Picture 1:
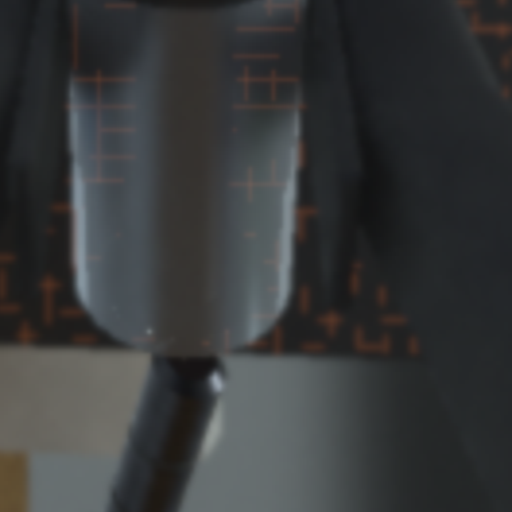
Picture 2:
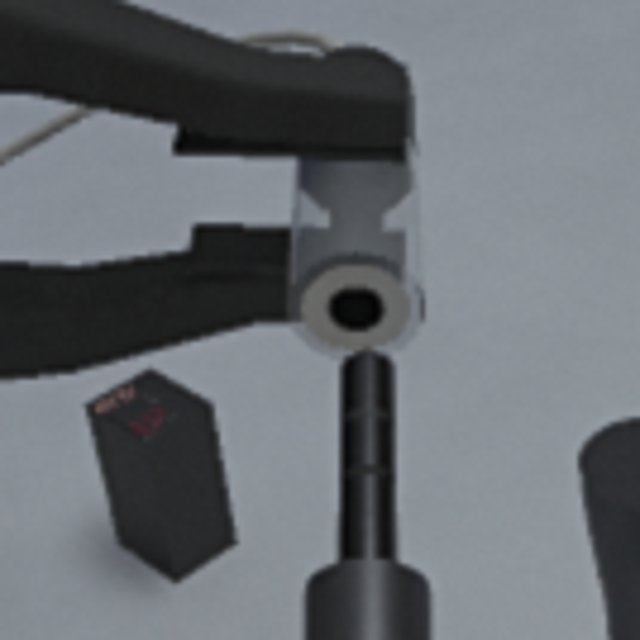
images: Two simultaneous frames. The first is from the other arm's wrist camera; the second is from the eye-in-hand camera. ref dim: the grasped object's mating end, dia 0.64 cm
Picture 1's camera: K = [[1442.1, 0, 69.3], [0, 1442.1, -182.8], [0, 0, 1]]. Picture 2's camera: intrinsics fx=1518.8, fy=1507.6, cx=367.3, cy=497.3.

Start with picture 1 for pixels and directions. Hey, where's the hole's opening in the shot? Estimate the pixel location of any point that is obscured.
(182, 273)
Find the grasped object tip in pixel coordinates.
(191, 358)
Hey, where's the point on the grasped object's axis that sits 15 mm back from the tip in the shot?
(152, 476)
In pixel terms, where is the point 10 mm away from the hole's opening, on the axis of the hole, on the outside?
(181, 363)
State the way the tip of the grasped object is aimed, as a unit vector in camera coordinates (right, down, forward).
[0.19, -0.86, -0.47]
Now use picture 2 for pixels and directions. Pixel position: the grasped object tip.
(367, 361)
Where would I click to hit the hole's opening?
(356, 309)
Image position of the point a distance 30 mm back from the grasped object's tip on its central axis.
(367, 590)
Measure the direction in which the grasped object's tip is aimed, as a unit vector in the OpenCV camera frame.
[0.00, -0.84, 0.54]
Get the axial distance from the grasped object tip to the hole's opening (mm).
11 mm
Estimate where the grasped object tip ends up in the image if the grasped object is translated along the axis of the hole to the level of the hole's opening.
(367, 303)
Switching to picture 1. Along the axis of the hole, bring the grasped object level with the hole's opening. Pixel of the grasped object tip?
(193, 261)
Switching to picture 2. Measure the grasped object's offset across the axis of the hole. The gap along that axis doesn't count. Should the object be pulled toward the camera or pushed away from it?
pushed
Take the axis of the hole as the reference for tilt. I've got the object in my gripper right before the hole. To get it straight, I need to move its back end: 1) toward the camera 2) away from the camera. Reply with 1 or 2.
1
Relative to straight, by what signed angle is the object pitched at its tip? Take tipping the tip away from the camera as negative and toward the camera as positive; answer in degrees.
+12°
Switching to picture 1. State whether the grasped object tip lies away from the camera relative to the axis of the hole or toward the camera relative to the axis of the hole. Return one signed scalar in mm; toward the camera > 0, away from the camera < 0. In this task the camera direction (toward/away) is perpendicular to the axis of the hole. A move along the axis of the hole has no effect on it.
-1
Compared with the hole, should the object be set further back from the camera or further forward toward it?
Further forward
